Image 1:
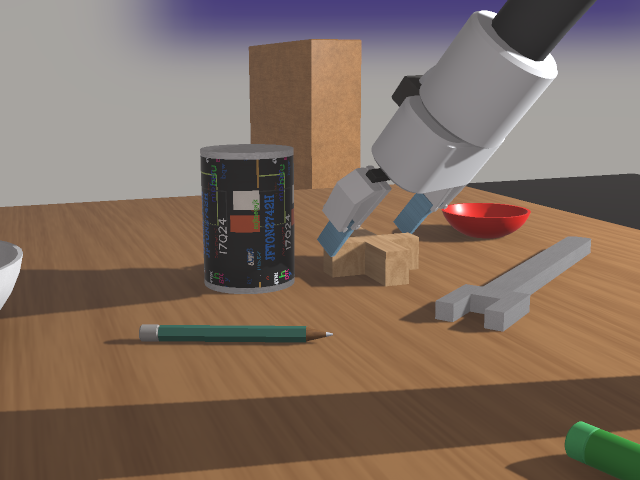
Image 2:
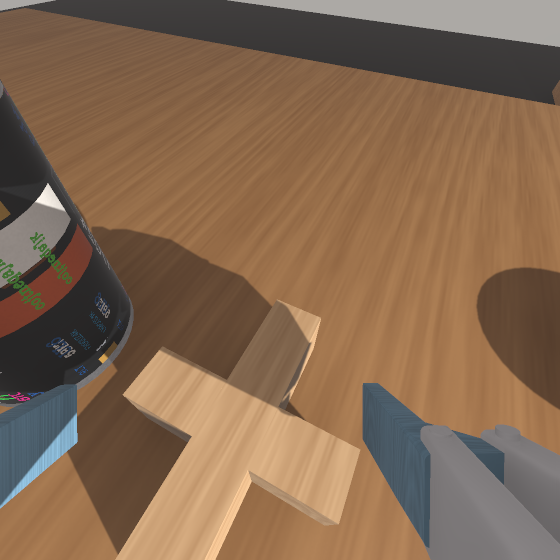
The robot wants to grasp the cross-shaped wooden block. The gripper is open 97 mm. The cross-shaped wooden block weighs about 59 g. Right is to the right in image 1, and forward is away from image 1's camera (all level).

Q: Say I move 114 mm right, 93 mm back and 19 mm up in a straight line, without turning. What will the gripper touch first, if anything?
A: Nothing
